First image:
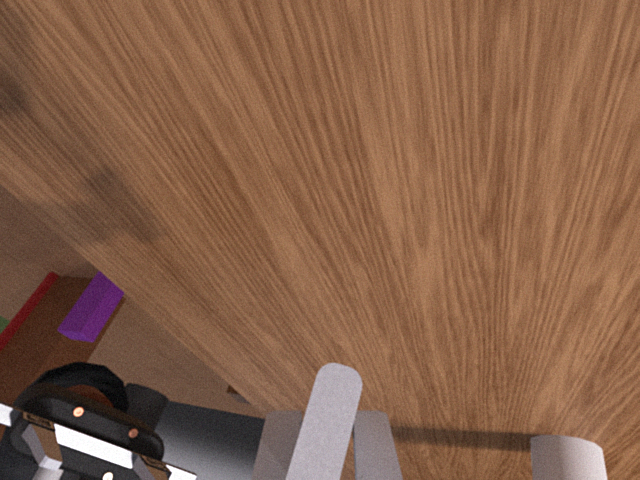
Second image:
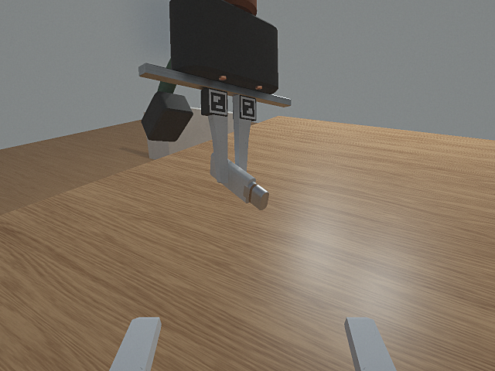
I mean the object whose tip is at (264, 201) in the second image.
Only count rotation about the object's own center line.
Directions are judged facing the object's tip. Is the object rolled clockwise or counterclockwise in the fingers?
counterclockwise
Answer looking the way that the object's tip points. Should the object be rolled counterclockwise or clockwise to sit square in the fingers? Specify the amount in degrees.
counterclockwise, 16.8°
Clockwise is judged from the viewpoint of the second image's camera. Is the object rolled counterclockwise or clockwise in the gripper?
counterclockwise
